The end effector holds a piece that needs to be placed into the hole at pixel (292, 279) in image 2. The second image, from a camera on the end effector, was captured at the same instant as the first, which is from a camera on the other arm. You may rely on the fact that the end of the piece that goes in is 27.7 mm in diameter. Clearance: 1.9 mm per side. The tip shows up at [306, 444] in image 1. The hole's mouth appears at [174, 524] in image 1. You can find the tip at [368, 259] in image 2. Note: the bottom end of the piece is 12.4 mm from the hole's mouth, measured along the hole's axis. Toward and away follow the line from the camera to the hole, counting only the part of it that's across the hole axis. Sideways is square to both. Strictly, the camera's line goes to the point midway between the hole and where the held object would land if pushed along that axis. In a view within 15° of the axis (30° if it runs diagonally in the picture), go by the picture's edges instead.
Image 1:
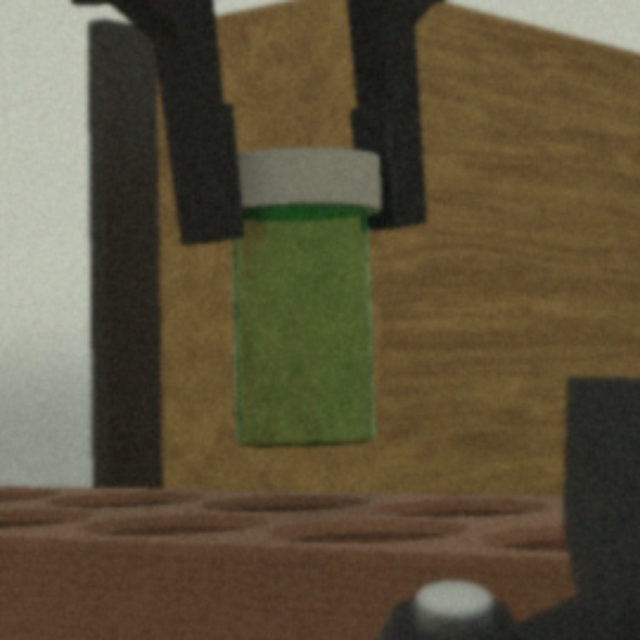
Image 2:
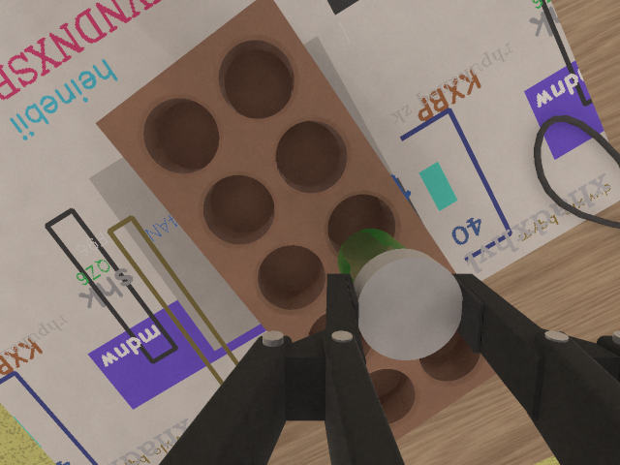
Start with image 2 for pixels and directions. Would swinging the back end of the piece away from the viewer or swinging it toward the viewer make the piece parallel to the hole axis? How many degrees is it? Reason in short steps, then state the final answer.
If it were straight, the piece would be seen about 21° from end-on
It's seen about 20° from end-on
Its back end leans 21 - 20 = 1° toward the viewer, so its tip points away from the viewer
=> 1° away
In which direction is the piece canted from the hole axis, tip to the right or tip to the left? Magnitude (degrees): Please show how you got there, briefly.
Tip at [368, 259]
50 mm back along its center line: [402, 301]
If it were straight, that would be at [401, 304]
The difference has a component of 2.5 px to the right
At about 3.11 px/mm, that's 2.5 / 3.11 = 0.8 mm
Its back end leans asin(0.8 / 50) = 1° that way, so its tip points to the left
=> 1° left
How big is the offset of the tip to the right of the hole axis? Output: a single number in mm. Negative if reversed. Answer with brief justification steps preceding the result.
Tip at [368, 259], hole at [292, 279]
Gap along the axis ≈ 12.4 mm
Pushed straight in, it lands at [363, 251]
Its miss has a component of 76.4 px to the right
Scale that way ≈ 2.17 px/mm
Offset = 76.4 / 2.17 = 35.2 mm
=> +35.2
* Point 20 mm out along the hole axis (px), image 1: [173, 414]
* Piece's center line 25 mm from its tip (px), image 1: [302, 320]
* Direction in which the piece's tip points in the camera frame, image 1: [0.03, 0.99, -0.12]
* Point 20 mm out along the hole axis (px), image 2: [294, 295]
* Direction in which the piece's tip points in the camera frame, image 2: [-0.09, -0.19, 0.98]
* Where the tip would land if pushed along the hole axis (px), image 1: [307, 507]
